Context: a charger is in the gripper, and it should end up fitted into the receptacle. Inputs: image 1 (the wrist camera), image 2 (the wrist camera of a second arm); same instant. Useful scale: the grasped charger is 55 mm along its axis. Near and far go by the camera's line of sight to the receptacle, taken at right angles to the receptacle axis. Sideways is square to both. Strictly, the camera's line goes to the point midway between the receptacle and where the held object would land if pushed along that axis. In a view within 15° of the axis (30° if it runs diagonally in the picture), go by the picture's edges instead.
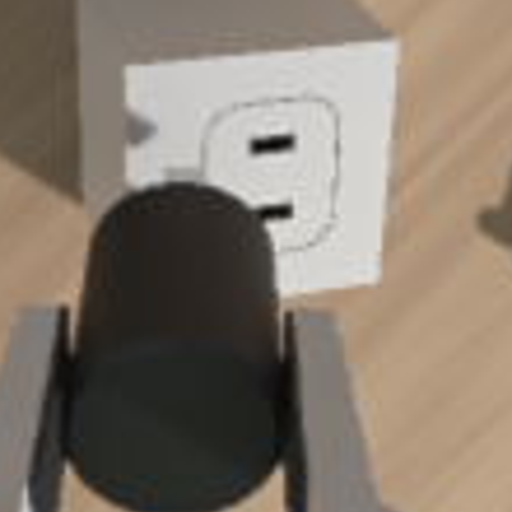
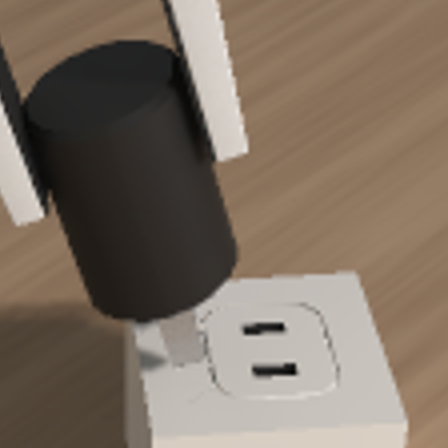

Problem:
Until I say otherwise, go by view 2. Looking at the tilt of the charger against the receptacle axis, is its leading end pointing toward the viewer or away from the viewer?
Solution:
Away
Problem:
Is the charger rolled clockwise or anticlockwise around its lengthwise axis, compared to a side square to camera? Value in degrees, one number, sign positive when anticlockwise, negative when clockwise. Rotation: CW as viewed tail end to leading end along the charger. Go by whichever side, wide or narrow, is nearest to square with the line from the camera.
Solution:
-4
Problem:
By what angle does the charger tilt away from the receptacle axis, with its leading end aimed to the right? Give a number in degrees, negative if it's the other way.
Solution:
16
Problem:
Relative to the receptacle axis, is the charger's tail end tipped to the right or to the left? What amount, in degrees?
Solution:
16 deg left
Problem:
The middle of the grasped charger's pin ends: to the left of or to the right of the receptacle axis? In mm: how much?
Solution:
15.1 mm left
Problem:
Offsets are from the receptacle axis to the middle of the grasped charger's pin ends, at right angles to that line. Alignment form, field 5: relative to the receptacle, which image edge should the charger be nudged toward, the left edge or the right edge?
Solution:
Right edge
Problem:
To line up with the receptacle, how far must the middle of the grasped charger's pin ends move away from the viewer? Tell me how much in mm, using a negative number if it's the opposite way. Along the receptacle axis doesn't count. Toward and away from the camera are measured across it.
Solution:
3.5
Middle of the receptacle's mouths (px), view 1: (271, 179)
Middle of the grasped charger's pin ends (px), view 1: (184, 206)
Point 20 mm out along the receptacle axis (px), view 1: (313, 241)
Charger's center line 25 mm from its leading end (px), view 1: (180, 295)
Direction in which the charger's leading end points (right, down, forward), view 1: [-0.01, -0.46, 0.89]
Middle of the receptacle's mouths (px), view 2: (269, 349)
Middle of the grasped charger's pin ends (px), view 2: (186, 341)
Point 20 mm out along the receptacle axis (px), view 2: (275, 258)
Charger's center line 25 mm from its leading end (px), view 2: (149, 233)
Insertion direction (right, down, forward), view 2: [0.06, 0.75, 0.65]
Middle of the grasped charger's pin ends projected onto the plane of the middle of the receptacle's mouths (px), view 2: (185, 357)
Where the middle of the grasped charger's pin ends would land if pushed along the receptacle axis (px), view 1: (178, 195)
